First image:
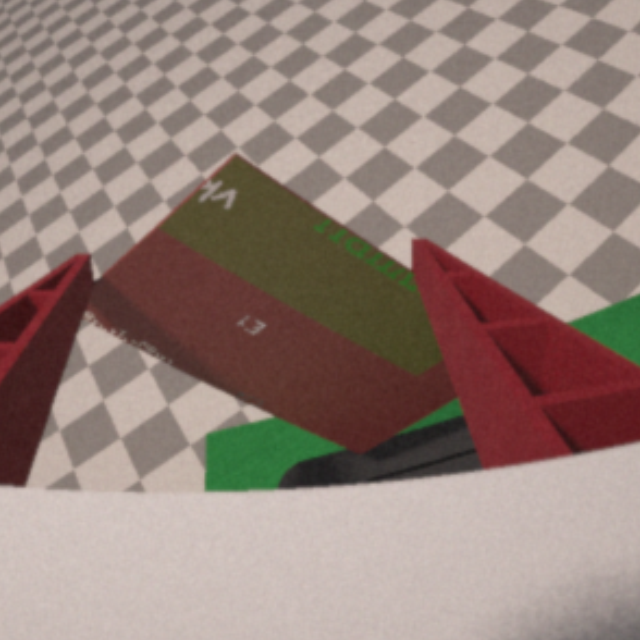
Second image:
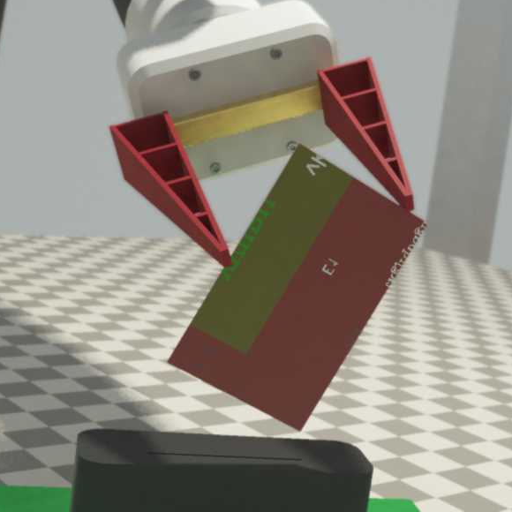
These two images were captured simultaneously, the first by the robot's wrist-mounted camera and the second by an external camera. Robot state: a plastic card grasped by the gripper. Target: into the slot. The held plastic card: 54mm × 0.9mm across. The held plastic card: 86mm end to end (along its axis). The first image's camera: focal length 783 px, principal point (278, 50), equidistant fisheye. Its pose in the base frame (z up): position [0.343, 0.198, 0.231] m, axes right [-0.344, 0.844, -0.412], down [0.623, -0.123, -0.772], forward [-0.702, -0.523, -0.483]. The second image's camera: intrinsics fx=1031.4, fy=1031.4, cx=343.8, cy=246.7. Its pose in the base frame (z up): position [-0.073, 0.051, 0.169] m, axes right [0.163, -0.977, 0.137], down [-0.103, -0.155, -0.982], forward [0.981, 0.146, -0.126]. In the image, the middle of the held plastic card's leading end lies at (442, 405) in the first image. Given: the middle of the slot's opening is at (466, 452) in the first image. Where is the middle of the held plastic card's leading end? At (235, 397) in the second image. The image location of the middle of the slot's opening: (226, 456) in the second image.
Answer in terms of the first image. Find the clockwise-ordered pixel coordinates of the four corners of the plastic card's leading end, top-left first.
(364, 449), (527, 350), (528, 353), (365, 452)

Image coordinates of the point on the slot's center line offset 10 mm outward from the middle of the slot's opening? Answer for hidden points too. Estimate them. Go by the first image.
(456, 436)

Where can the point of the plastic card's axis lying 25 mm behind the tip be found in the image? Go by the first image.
(370, 369)

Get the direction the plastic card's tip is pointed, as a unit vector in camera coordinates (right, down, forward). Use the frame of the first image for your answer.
[0.75, 0.57, 0.34]

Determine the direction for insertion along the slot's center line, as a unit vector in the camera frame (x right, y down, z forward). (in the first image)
[0.41, 0.77, 0.48]

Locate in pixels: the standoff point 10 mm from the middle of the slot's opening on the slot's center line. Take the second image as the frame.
(229, 428)

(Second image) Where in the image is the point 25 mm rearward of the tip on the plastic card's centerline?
(272, 335)

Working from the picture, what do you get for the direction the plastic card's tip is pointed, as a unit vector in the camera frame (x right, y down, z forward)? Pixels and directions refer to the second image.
[-0.52, 0.85, 0.03]

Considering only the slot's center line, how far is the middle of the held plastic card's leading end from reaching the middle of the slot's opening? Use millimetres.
22.2 mm

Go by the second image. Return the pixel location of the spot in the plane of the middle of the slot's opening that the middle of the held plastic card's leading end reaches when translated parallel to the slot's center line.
(227, 459)

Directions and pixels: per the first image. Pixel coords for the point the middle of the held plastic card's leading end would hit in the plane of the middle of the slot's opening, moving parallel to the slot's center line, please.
(464, 443)

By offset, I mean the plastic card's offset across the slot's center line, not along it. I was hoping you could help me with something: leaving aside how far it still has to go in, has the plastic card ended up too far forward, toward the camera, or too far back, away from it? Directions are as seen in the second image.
forward

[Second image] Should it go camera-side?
No.

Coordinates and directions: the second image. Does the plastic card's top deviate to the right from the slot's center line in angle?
Yes

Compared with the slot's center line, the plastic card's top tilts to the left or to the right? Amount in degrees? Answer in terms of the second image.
Right, 24 degrees

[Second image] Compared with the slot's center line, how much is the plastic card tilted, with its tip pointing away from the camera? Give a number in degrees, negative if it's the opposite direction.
-3

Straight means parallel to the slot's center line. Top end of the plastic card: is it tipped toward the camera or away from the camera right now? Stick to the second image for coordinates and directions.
away
